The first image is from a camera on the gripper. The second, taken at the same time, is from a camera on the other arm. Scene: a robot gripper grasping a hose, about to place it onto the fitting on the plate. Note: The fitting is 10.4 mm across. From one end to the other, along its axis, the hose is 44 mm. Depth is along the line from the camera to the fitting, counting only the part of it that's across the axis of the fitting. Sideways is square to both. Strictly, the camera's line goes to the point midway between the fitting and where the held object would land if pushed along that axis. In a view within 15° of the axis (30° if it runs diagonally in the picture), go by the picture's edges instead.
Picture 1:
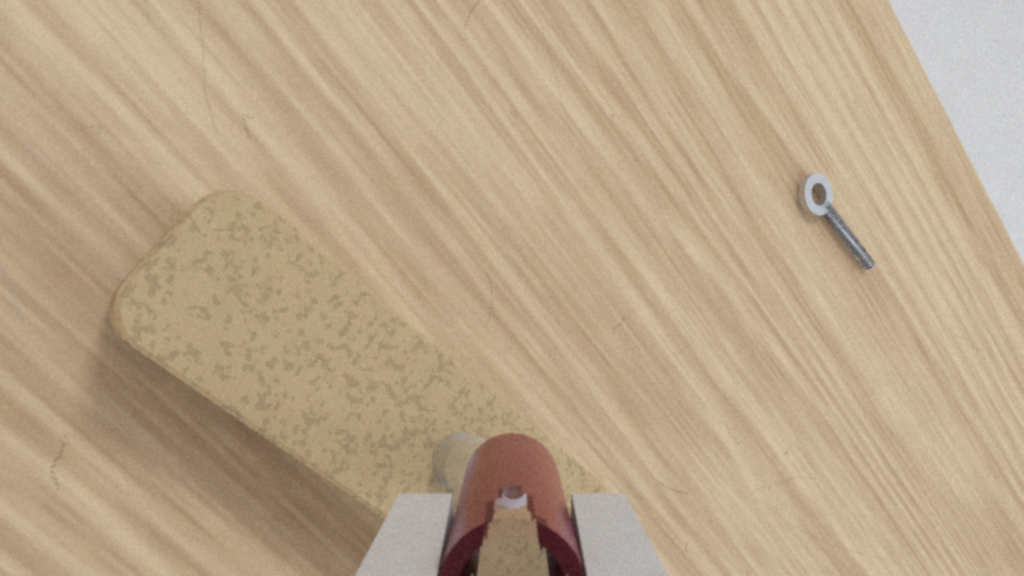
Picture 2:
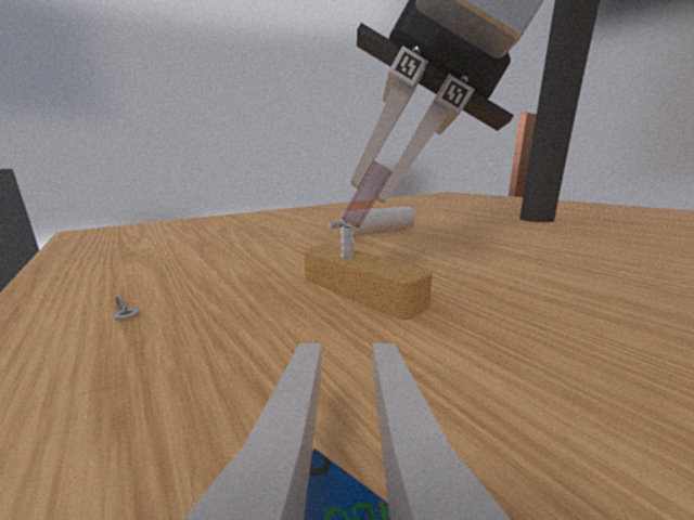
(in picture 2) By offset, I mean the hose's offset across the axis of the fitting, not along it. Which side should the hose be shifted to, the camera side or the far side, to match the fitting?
The far side, 1.9 mm.
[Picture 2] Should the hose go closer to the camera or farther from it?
Farther
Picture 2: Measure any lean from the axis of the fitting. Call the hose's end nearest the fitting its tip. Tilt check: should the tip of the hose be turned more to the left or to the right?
right
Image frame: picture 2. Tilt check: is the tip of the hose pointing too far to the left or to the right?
left
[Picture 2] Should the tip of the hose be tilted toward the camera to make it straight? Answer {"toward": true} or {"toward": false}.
{"toward": true}
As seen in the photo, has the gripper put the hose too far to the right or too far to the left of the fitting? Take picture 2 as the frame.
It has put it too far to the right.
